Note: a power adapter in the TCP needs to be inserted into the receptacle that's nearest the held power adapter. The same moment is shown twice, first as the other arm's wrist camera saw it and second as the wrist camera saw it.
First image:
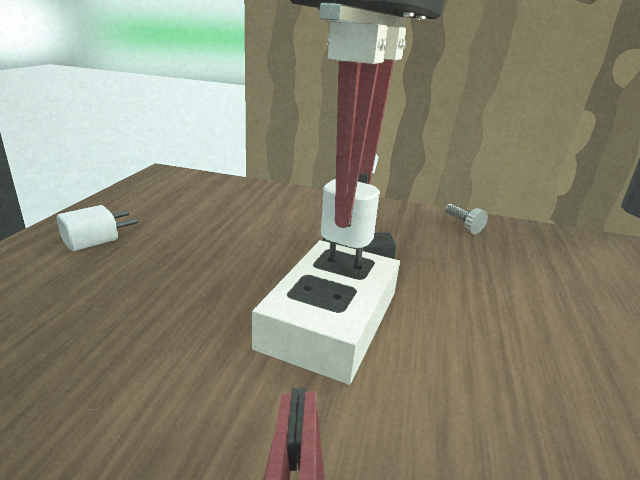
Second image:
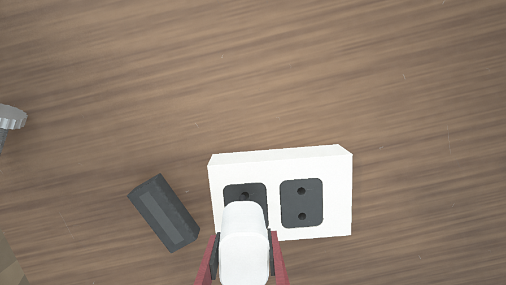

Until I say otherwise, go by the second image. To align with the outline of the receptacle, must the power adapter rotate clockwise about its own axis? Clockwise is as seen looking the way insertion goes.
no

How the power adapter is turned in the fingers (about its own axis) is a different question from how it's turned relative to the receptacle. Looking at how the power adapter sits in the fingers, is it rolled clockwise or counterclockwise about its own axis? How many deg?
clockwise, 6°
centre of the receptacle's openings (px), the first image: (344, 263)
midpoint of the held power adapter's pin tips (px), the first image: (344, 260)
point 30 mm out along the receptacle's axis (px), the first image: (348, 223)
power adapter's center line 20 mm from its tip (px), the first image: (347, 234)
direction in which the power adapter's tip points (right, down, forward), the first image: [-0.05, 0.87, 0.49]
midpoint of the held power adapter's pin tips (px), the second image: (242, 210)
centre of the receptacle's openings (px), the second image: (246, 208)
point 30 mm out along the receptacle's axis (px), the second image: (245, 233)
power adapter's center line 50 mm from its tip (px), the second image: (244, 259)
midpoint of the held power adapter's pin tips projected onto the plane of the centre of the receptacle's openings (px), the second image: (242, 209)
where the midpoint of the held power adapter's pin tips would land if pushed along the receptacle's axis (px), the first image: (344, 261)
